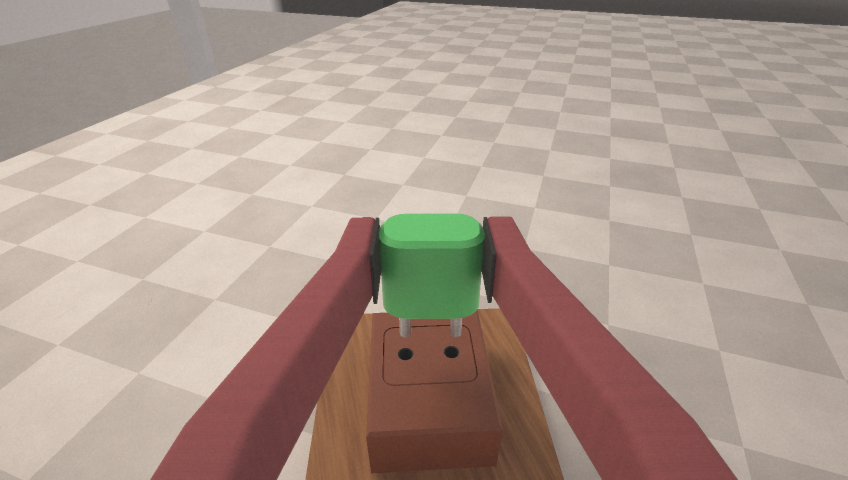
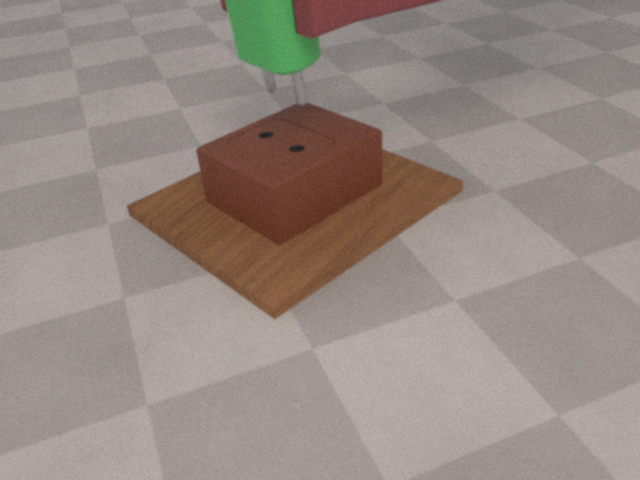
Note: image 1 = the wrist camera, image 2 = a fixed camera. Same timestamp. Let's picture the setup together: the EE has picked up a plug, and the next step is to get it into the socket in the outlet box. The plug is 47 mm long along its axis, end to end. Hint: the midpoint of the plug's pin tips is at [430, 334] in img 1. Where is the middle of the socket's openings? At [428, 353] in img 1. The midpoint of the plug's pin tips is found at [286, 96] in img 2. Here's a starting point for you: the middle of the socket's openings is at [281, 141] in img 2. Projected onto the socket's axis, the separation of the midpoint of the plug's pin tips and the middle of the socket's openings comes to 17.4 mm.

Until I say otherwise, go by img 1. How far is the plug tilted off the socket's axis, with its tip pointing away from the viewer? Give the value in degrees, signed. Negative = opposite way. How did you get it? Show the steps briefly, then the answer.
Tip at [430, 334]
30 mm back along its center line: [431, 268]
If it were straight, that would be at [431, 274]
The difference has a component of 5.7 px away from the viewer
At about 1.9 px/mm, that's 5.7 / 1.9 = 3.0 mm
Its rear end leans asin(3.0 / 30) = 6° that way, so its tip points toward the viewer
Answer: -6
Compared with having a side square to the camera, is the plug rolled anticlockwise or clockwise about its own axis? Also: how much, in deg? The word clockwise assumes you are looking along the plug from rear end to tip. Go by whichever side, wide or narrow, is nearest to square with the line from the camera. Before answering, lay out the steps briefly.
Across its tip, its midline runs from [400, 334] to [461, 334]
Square to the camera, that would run from [400, 333] to [461, 334]
So it's rolled about 2° anticlockwise
Answer: anticlockwise, 2°
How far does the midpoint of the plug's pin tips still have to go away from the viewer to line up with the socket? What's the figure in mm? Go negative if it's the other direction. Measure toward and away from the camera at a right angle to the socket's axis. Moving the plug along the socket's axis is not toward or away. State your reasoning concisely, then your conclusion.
Img 1: tip at [430, 334], socket at [428, 353]
Img 2: tip at [286, 96], socket at [281, 141]
Let g be the gap along the axis, d the offset away from img 1's camera, and s the offset to the right in img 1
s ≈ 0.7 mm
In img 1 it looks 6.9 mm out along the axis: 0.63 g + 0.77 d = 6.9
In img 2 it looks 17.1 mm out along the axis: 0.89 g - 0.25 d + 0.37 s = 17.1
Solving: g = 17.4 mm, d = -5.3 mm
Answer: 5.3
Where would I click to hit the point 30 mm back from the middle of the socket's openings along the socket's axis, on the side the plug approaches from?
[429, 300]
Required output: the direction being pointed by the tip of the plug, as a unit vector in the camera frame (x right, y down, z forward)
[0.00, 0.86, 0.51]
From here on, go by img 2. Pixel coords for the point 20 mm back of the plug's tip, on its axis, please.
[277, 47]
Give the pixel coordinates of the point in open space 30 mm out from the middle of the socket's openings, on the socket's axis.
[273, 69]
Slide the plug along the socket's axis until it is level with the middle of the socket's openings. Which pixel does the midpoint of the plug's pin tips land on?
[290, 136]
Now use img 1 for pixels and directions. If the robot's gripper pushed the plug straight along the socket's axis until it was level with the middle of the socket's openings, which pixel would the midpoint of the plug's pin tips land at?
[430, 363]
